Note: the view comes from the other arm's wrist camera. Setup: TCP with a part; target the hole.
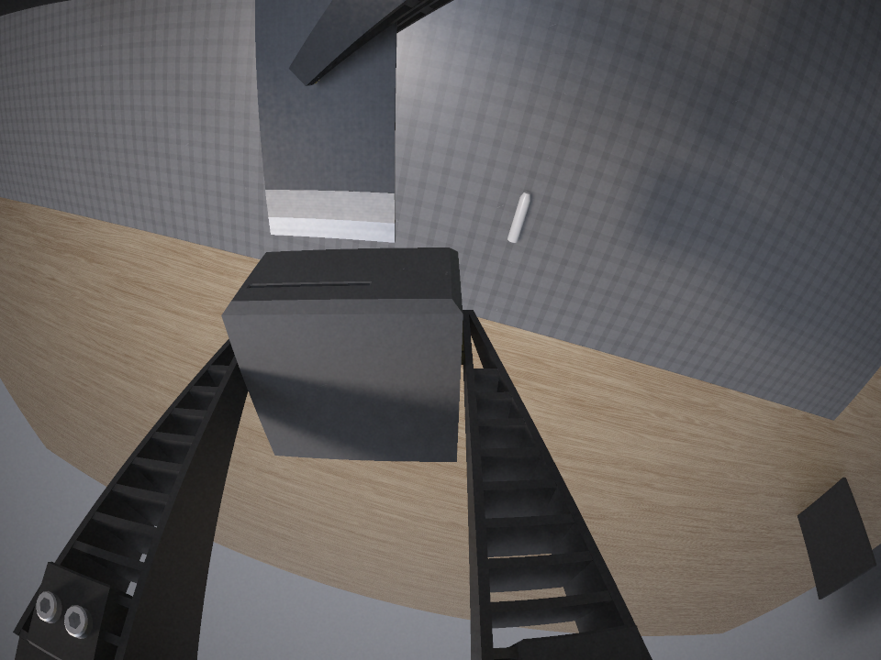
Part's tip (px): [329, 237]
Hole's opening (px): [306, 284]
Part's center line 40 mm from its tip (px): [321, 35]
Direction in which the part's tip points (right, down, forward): [-0.04, 0.83, 0.56]
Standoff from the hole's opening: 10.8 mm
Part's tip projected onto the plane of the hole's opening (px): [336, 282]
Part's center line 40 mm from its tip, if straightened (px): [311, 35]

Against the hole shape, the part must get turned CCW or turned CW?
CCW

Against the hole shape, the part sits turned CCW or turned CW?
CW

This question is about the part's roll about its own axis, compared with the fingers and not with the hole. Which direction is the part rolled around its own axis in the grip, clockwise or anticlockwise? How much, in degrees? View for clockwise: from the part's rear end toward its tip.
0°

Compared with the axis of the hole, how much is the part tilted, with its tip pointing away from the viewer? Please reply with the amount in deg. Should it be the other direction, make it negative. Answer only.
-1

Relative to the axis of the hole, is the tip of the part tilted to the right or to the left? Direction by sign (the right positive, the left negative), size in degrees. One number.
-3

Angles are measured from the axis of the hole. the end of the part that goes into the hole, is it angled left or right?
left

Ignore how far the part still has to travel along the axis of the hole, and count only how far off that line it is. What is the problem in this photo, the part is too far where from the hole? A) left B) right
B

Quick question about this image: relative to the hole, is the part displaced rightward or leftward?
It's displaced rightward.
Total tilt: 3°
